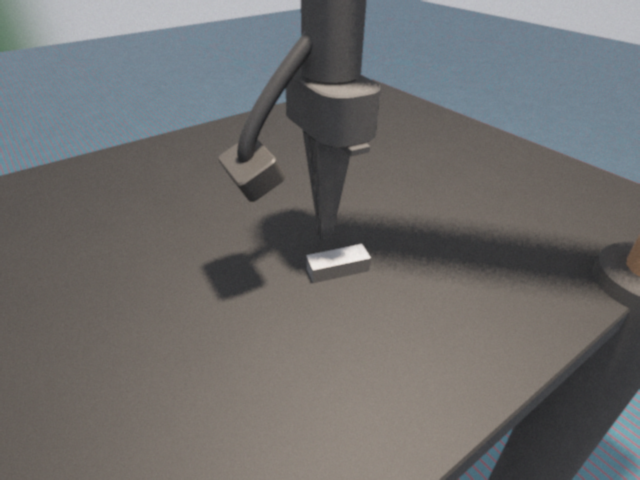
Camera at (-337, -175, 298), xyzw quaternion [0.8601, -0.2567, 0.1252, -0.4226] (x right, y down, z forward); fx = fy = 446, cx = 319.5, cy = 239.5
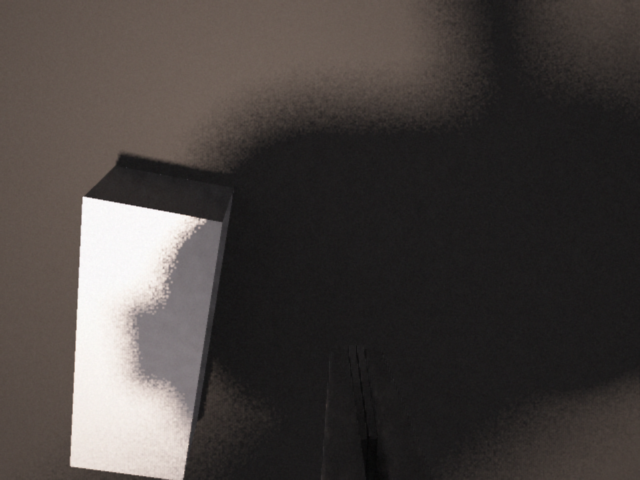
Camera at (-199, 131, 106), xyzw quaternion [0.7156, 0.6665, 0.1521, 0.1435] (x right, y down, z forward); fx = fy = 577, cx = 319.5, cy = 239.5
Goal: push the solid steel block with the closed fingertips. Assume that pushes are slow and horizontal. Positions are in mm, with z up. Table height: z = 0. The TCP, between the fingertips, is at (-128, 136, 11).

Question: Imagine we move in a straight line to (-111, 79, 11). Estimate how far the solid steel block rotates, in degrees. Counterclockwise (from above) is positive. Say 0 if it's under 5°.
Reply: -35

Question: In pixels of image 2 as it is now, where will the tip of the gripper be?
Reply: (91, 449)

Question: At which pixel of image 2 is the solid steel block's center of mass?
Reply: (150, 330)
